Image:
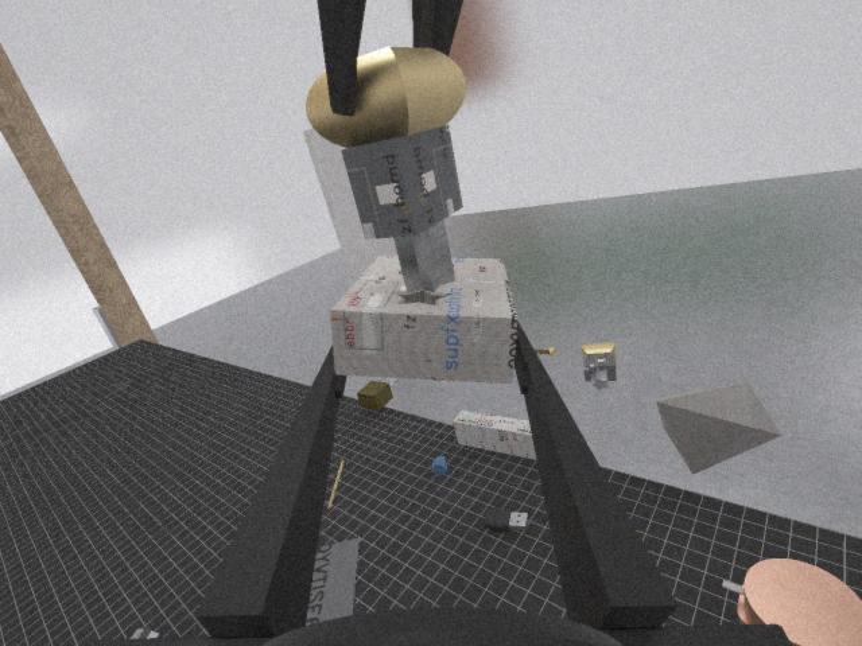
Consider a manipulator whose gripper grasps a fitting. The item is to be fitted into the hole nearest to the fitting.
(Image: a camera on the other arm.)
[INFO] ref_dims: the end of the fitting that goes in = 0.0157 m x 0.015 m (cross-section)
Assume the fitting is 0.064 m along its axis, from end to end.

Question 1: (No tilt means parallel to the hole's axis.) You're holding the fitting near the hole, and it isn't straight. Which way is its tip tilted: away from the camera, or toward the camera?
away

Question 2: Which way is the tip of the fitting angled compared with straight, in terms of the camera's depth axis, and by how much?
Away from the camera, 3°

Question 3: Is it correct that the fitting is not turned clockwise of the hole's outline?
No

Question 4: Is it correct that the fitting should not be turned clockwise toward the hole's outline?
Yes

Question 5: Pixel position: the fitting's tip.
(430, 284)

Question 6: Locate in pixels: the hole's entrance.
(421, 296)

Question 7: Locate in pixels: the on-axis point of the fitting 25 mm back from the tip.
(413, 206)

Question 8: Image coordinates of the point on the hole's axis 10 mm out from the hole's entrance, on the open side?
(421, 266)

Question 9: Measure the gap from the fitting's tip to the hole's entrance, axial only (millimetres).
4

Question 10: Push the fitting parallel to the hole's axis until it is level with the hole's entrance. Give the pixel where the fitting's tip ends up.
(430, 296)

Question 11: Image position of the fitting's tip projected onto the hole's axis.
(421, 283)
